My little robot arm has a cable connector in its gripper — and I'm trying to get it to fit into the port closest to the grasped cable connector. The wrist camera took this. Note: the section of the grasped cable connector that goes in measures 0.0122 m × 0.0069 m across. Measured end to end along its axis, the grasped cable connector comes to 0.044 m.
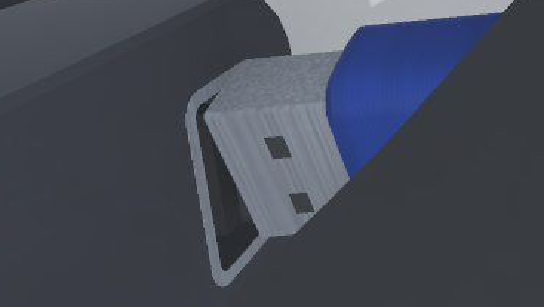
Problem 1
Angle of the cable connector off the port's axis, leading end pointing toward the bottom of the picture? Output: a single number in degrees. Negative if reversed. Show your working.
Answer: Leading end at [250, 149]
10 mm back along its center line: [381, 136]
If it were straight, that would be at [382, 146]
The difference has a component of 9.8 px toward the top of the picture
At about 13.48 px/mm, that's 9.8 / 13.48 = 0.7 mm
Its rear end leans asin(0.7 / 10) = 4° that way, so its leading end points toward the bottom of the picture
=> 4
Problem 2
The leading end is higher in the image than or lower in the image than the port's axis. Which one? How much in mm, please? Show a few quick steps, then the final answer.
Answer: Leading end at [250, 149], port at [236, 169]
Gap along the axis ≈ 0.7 mm
Pushed straight in, it lands at [242, 149]
Its miss has a component of 20.4 px toward the top of the picture
Scale that way ≈ 13.65 px/mm
Offset = 20.4 / 13.65 = 1.5 mm
=> 1.5 mm higher
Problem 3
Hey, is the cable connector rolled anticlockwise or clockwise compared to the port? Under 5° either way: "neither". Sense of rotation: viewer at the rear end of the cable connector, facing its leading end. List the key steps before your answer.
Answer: Across its leading end, its midline runs from [221, 84] to [277, 207]
Matched to the port, that would run from [232, 73] to [268, 220]
So it's rolled about 16° anticlockwise
=> Anticlockwise
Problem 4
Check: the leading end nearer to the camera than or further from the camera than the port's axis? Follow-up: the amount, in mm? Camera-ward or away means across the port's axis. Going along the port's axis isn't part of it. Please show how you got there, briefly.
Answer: Leading end at [250, 149], port at [236, 169]
Gap along the axis ≈ 0.7 mm
Pushed straight in, it lands at [242, 149]
Its miss has a component of 4.4 px further from the camera
Scale that way ≈ 6.92 px/mm
Offset = 4.4 / 6.92 = 0.6 mm
=> 0.6 mm further
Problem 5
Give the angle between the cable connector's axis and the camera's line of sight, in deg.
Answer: 61
